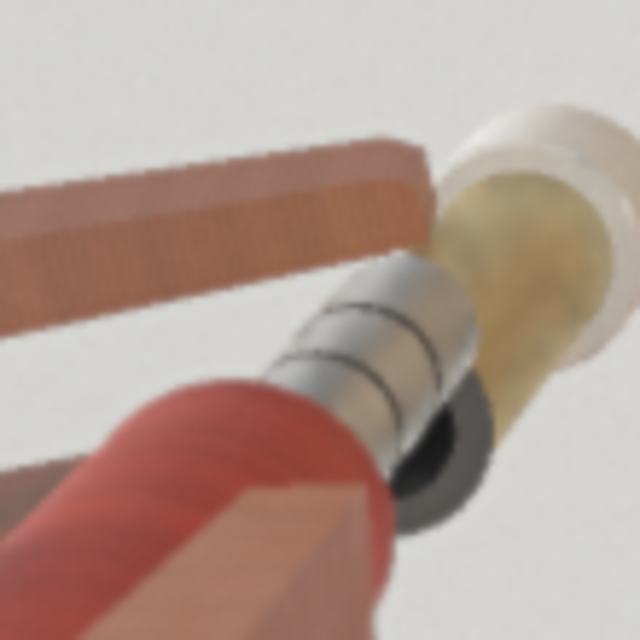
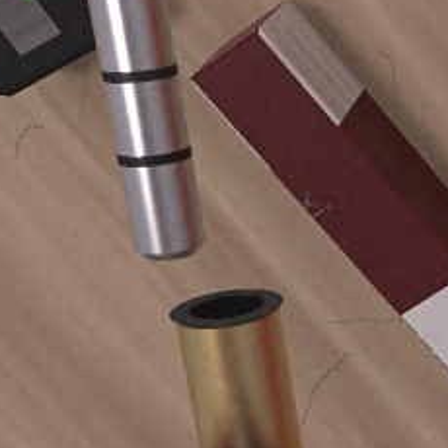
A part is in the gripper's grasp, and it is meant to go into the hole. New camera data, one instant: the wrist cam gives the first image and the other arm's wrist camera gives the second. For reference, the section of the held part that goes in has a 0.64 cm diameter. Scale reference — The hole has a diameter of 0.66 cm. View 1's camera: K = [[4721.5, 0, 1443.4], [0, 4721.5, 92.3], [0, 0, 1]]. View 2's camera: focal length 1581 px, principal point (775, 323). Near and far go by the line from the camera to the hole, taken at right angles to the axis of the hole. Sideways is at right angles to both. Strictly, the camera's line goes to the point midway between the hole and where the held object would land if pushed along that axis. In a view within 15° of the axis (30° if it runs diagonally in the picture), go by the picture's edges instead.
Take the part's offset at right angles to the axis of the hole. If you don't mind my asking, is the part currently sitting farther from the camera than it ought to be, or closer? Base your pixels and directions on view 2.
farther

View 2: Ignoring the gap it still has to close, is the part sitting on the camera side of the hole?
No

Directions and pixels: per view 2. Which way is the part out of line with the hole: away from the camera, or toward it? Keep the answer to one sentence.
It is out of line away from the camera.

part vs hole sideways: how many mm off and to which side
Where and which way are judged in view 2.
3.8 mm, left

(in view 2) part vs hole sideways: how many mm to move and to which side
3.8 mm, right

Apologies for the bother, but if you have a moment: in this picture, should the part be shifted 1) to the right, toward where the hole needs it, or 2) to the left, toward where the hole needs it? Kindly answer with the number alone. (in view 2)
1
